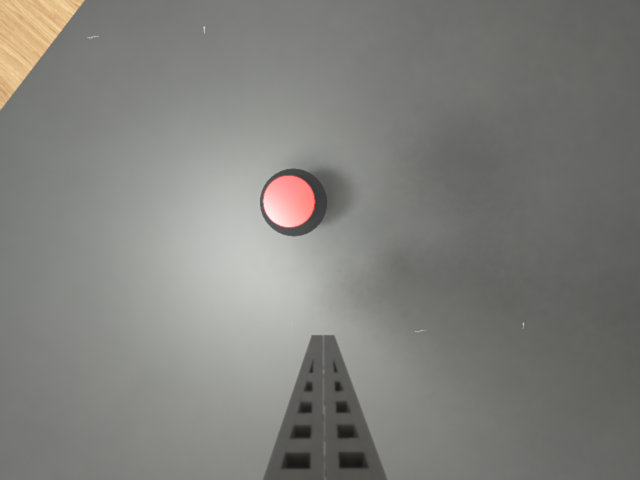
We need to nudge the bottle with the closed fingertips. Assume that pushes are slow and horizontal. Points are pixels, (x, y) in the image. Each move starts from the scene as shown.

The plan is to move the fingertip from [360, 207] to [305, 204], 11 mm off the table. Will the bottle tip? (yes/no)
no

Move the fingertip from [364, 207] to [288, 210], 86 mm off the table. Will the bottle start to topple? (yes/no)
yes

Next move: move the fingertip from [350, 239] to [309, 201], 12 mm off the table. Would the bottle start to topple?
No.
